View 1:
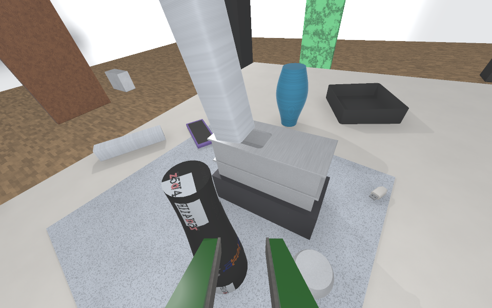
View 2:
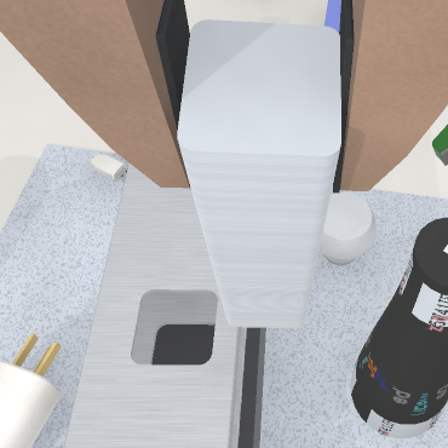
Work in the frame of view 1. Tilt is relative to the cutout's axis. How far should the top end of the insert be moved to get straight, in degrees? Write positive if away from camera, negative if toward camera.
-3°

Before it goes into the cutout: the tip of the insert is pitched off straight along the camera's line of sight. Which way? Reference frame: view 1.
Toward the lens

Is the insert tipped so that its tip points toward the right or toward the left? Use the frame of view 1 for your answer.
Its tip points toward the right.

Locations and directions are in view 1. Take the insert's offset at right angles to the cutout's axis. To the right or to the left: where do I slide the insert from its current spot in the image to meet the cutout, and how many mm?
To the right, 17.5 mm

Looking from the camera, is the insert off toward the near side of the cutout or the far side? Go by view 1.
Near side
